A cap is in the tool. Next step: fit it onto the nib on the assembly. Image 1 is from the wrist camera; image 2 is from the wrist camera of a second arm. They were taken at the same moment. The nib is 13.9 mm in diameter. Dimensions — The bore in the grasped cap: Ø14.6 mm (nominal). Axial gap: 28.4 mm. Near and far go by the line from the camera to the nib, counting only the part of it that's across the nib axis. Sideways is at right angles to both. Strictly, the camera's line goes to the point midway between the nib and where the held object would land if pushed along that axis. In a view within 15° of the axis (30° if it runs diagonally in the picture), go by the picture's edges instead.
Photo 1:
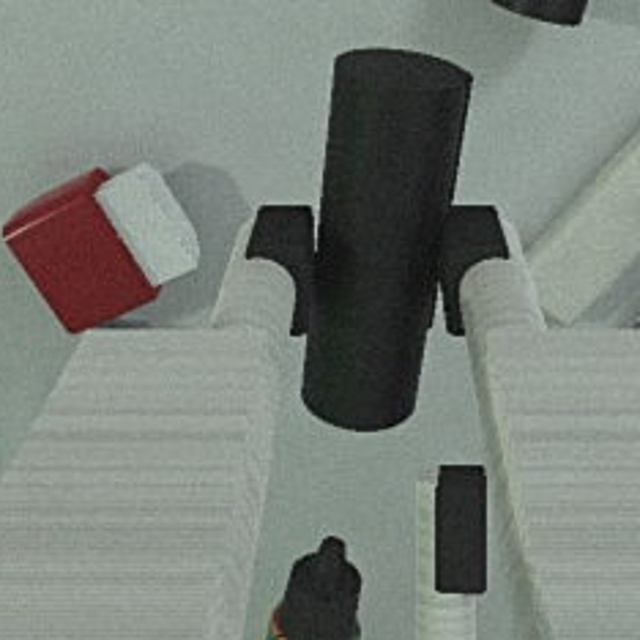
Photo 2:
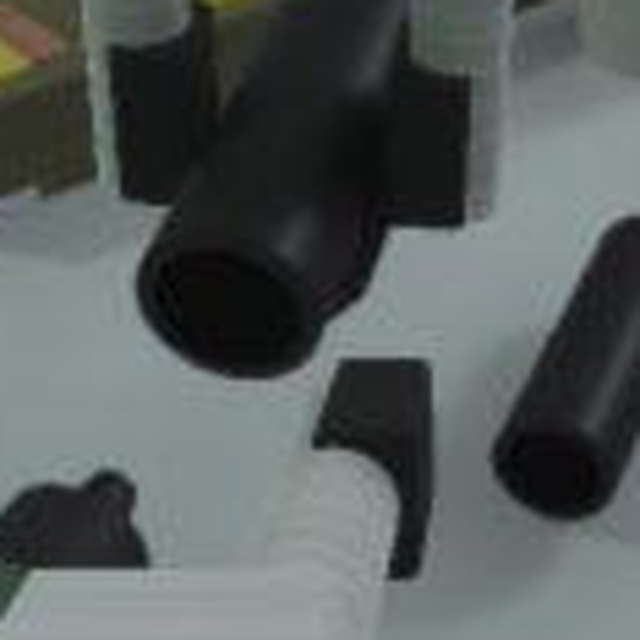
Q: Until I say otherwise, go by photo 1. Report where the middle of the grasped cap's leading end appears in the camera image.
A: [358, 398]
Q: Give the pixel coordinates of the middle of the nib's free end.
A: [333, 544]
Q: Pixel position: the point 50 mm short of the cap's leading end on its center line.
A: [397, 103]
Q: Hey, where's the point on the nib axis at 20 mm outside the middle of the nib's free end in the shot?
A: [356, 447]
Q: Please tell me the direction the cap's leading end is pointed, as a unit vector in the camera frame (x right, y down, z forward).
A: [-0.12, 0.88, 0.45]
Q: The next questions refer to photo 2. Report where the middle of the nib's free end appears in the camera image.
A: [114, 487]
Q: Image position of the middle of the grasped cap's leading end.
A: [227, 309]
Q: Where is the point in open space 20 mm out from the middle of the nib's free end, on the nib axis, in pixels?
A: [205, 350]
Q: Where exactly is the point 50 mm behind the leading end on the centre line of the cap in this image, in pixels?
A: [354, 43]
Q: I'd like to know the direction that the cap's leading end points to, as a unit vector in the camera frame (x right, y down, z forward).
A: [-0.15, 0.68, -0.72]
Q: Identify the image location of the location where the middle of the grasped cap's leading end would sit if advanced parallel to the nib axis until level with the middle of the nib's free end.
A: [102, 497]
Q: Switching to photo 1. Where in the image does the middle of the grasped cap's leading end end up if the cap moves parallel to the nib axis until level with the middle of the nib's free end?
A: [327, 537]
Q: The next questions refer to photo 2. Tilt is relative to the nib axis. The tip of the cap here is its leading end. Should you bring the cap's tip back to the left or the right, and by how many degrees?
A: The left, 6°
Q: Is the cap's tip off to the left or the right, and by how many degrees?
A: The right, 6°
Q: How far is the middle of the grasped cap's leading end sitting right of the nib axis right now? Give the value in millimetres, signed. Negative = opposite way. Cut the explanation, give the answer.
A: -0.4
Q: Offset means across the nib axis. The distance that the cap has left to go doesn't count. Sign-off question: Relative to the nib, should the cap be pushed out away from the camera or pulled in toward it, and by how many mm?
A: In toward the camera, 1.9 mm
